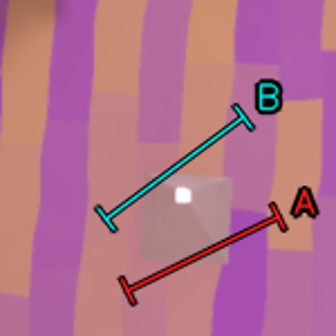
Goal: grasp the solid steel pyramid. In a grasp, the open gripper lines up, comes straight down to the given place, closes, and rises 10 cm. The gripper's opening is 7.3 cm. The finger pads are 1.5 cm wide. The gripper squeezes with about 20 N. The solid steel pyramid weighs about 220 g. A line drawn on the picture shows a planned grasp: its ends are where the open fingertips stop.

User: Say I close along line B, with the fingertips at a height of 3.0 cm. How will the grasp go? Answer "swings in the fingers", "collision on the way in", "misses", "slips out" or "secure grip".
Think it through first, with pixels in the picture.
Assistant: Open fingertips: (106, 219) and (243, 117)
Way in: clear.
The fingers overlap it by 1.0 cm from their tips.
They meet a corner or a slope.
That's too steep for friction to hold.
Answer: slips out
